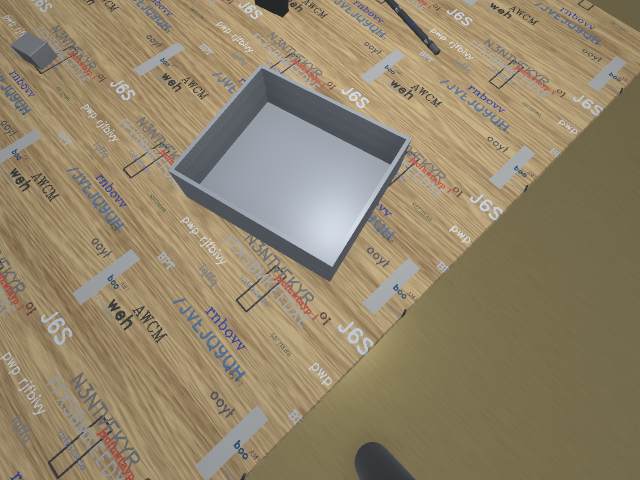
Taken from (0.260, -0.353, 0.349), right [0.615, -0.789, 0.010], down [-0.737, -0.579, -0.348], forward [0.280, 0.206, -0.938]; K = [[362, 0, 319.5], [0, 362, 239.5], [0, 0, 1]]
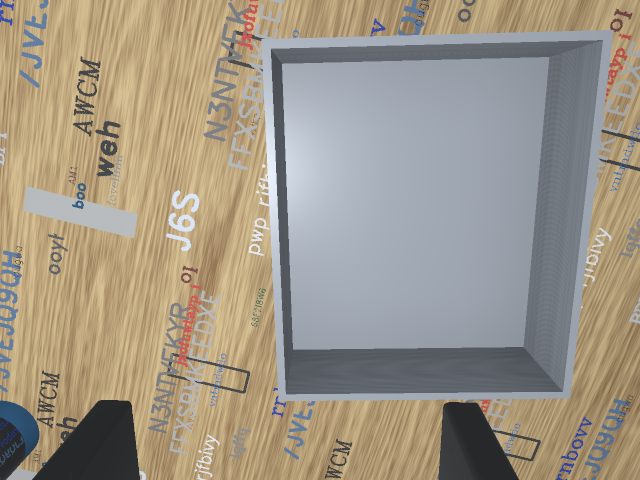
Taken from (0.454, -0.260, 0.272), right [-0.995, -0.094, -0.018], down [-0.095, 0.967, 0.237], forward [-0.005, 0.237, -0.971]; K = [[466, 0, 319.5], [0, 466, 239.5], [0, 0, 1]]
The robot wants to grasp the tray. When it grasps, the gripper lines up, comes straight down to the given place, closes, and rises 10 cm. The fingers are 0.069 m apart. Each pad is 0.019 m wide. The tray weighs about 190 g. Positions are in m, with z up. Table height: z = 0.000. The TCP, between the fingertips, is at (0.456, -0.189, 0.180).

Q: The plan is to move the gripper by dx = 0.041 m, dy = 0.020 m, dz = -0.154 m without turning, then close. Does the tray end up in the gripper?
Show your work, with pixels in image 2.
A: Open fingertips: (172, 284) and (296, 285)
Their height above the table: 0.026 m
Way in: clear.
The fingers overlap it by 0.027 m from their tips.
Width at the pads: 0.004 m
Once gripped, the pads press on it head-on.
Weight: about 190 g
Center of mass: (415, 220), 0.081 m horizontally from the middle of where it's gripped
The pads can hold that.
Answer: Yes
